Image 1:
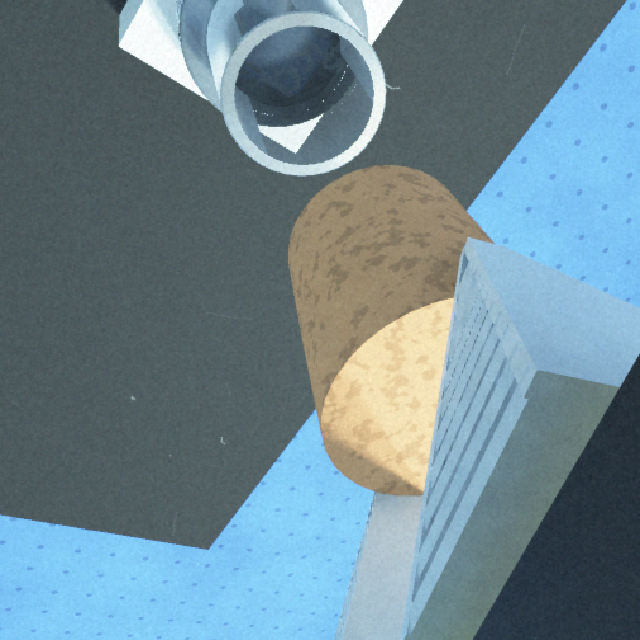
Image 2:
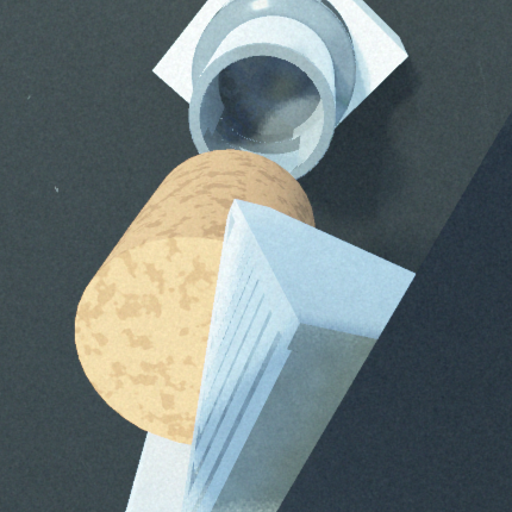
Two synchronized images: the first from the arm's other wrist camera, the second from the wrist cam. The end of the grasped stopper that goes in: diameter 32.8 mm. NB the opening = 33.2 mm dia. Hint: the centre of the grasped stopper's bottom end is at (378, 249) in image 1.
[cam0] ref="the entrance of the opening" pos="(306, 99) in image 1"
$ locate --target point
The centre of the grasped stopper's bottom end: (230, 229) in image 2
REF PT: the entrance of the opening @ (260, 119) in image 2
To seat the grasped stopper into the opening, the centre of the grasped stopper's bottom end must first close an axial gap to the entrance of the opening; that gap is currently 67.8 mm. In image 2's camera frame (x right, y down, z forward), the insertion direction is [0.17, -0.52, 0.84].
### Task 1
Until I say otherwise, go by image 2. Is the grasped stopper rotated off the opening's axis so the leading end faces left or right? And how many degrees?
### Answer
0°
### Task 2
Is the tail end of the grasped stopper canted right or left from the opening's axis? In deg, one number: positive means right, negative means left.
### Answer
0
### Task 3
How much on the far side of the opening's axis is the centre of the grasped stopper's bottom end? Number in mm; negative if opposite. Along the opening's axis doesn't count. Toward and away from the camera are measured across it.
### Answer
-0.1
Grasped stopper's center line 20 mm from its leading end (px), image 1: (412, 319)
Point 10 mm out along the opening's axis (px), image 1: (314, 115)
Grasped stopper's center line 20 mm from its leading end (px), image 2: (216, 283)
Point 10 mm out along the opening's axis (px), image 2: (257, 131)
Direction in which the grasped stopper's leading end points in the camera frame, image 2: [0.17, -0.52, 0.84]
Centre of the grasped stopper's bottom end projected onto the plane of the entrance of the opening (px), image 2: (260, 119)
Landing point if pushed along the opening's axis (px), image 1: (306, 99)
